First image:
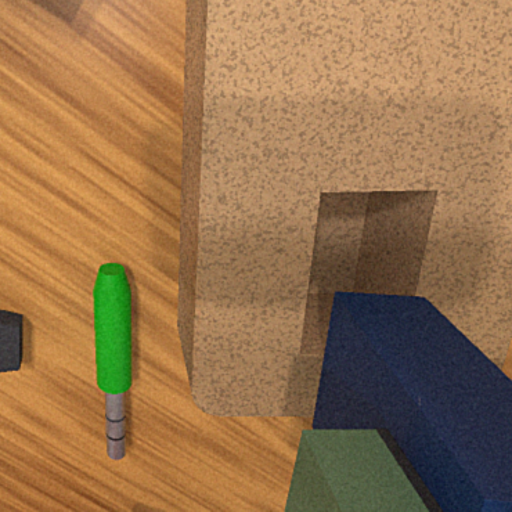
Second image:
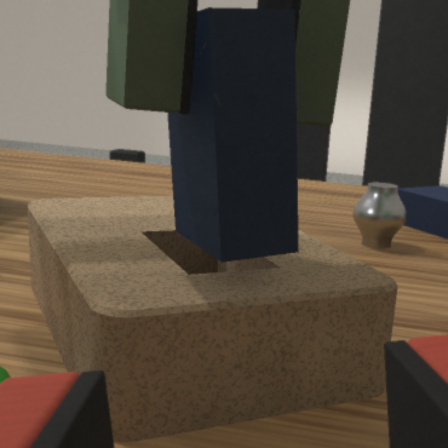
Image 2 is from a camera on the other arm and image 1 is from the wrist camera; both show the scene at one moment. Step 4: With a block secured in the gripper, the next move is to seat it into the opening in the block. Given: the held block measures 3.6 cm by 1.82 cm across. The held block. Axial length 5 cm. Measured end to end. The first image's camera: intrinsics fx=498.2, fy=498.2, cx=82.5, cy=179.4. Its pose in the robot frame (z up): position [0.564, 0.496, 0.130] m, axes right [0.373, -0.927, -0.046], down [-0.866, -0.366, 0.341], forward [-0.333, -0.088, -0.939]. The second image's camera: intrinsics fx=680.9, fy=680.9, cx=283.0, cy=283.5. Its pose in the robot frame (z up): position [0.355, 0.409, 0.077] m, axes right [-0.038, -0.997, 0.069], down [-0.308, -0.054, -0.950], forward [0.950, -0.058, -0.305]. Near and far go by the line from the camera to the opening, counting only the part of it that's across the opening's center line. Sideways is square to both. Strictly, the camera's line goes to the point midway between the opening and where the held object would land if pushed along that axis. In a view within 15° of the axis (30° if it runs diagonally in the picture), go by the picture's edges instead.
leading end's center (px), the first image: (365, 365)
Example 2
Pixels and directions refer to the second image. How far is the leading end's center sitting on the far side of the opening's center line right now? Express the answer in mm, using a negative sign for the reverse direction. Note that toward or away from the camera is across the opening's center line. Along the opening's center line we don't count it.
-17
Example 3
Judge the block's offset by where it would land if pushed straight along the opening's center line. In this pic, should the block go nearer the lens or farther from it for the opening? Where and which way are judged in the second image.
Farther
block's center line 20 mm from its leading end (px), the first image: (409, 433)
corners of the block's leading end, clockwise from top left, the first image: (334, 291), (424, 296), (393, 433), (311, 426)
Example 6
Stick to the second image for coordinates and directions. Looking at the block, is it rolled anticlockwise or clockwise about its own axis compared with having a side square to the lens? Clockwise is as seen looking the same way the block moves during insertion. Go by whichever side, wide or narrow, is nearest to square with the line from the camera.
anticlockwise
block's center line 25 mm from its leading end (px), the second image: (227, 134)
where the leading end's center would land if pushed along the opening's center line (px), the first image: (351, 345)
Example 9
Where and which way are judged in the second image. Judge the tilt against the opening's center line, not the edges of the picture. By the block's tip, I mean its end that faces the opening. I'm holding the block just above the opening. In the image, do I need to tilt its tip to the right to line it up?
No
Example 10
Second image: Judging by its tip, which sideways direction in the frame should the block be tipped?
Left
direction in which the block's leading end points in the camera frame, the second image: [0.02, 0.96, 0.29]
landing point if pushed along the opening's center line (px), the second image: (231, 268)
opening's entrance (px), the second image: (206, 248)
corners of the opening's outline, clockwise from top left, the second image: (140, 231), (219, 228), (281, 267), (188, 274)
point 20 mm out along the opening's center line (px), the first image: (415, 333)
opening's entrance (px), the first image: (363, 277)
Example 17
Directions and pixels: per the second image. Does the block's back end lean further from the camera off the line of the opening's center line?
yes
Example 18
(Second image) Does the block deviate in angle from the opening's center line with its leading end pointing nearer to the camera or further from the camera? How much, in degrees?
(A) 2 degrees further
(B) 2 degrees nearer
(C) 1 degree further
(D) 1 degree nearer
B
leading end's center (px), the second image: (232, 241)
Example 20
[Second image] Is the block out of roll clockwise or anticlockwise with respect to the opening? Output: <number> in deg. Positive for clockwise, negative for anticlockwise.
2
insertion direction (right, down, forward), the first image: [0.05, -0.34, 0.94]
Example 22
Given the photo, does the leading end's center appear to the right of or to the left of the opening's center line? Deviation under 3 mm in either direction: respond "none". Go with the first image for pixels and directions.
left
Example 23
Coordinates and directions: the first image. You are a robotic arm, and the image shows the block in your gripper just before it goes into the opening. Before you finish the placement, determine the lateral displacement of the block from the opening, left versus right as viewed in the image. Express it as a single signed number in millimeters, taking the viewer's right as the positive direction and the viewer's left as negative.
-12 mm
